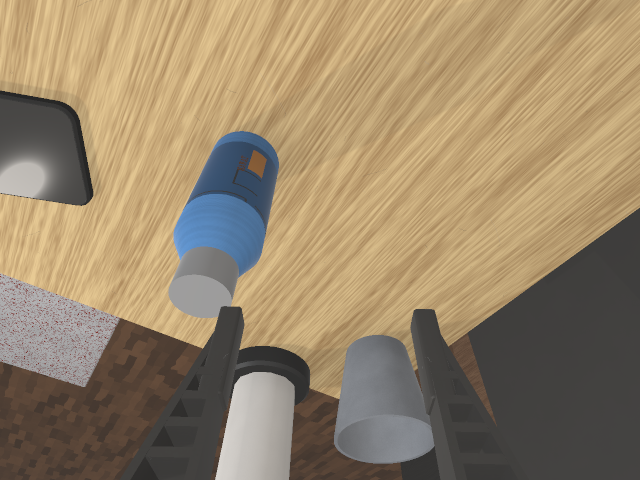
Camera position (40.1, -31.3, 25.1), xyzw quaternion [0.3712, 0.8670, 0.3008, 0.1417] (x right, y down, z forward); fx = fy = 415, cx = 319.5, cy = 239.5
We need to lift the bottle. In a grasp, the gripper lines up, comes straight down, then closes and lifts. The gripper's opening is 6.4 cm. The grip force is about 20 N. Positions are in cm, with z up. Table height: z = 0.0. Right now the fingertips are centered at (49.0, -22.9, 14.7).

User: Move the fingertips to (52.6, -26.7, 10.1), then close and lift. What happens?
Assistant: It slips out as the fingers close.
